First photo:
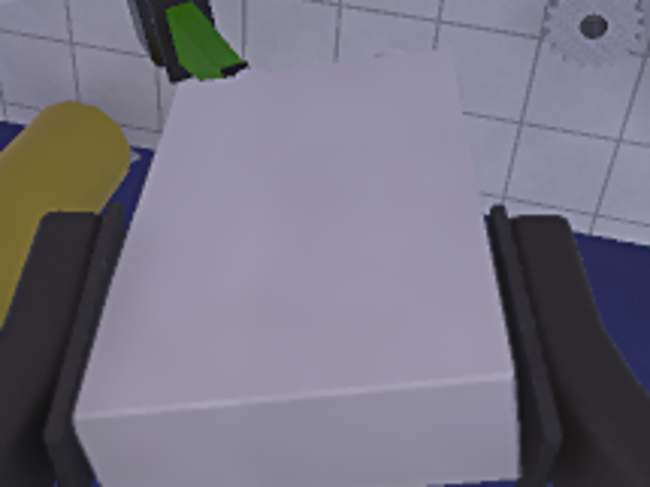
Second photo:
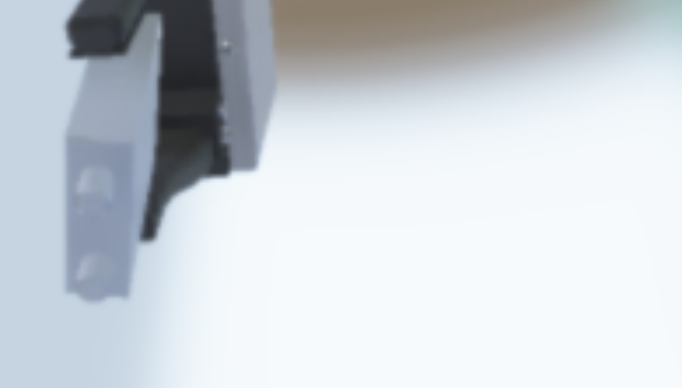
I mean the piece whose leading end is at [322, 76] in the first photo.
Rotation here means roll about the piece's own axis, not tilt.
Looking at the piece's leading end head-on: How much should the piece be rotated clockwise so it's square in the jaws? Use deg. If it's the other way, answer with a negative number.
-10.5
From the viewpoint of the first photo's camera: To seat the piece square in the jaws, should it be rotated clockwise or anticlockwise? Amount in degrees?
Clockwise, 10.5°
